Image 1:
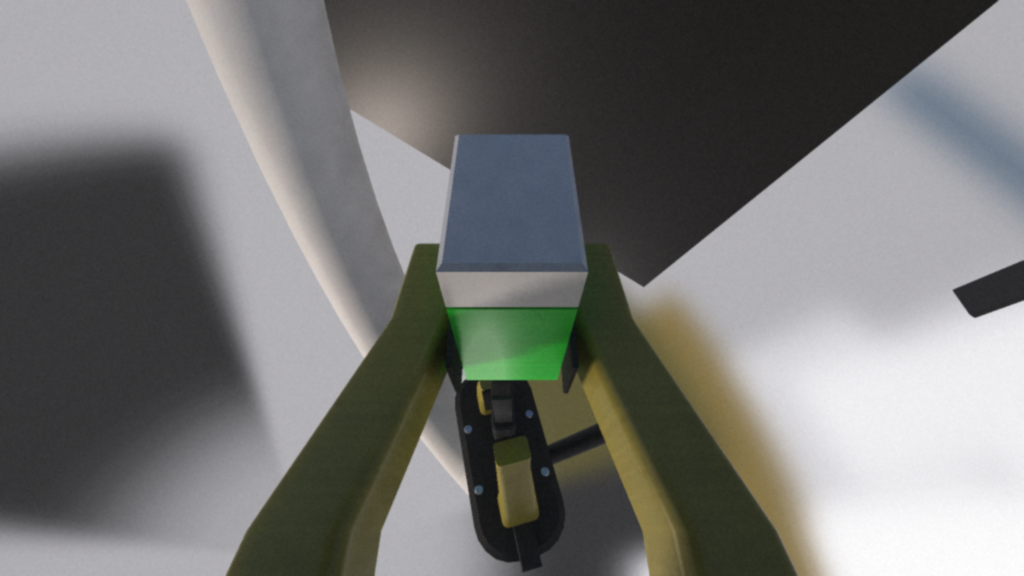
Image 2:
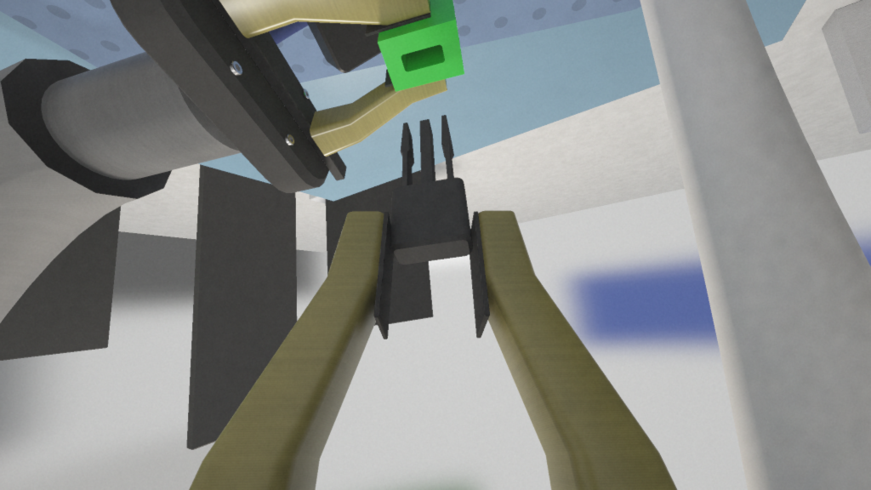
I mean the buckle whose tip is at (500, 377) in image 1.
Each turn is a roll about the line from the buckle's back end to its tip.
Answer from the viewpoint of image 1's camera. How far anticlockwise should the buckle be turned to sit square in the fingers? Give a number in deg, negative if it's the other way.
11
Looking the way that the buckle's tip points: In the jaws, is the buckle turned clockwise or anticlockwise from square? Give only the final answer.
Anticlockwise
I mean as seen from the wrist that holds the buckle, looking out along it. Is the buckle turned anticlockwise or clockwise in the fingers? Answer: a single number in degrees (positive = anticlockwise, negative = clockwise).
11
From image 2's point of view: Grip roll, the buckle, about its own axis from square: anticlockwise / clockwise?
Anticlockwise
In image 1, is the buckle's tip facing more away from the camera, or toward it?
Toward
